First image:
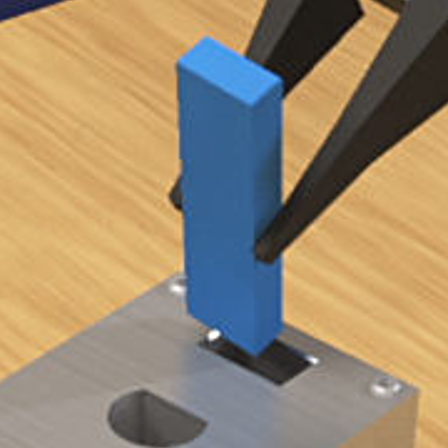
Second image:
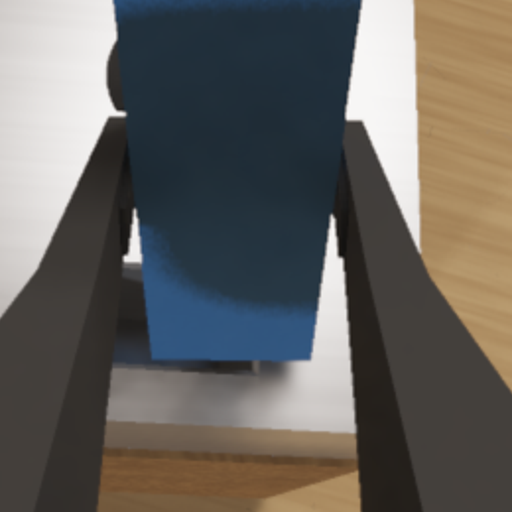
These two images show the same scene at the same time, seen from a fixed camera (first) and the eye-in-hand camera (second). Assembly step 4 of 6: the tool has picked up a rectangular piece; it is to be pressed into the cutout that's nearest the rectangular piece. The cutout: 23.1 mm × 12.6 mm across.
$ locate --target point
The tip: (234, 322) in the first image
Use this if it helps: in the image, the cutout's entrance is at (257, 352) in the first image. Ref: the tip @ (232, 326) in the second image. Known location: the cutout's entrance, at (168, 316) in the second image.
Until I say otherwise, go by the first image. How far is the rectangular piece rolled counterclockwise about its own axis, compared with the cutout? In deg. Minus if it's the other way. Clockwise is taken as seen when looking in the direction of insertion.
0
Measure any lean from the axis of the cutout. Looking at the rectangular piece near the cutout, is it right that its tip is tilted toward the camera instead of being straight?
No
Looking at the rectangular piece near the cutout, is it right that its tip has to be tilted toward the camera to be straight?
Yes
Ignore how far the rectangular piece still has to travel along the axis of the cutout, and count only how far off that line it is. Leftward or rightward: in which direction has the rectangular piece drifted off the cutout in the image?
Leftward
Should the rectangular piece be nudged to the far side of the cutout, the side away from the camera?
No
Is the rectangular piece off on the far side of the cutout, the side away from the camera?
Yes
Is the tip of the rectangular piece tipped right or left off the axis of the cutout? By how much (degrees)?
right, 3 degrees
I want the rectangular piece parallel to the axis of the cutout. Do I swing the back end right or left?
right
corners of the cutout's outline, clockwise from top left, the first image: (200, 343), (235, 321), (314, 360), (279, 384)
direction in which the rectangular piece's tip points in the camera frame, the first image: [0.07, 0.64, 0.77]
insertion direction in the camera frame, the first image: [-0.01, 0.83, 0.56]
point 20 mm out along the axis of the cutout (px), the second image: (184, 283)
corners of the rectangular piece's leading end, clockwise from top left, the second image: (156, 291), (309, 293), (311, 362), (152, 360)
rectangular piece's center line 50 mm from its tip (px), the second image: (235, 94)
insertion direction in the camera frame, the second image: [-0.14, 0.38, 0.91]
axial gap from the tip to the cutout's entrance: 3.6 mm
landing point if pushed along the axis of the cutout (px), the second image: (228, 331)
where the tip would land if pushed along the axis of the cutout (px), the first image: (233, 335)
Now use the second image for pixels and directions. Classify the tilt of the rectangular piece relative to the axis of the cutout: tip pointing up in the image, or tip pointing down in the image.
down
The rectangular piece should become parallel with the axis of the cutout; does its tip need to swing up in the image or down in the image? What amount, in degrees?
up, 15 degrees
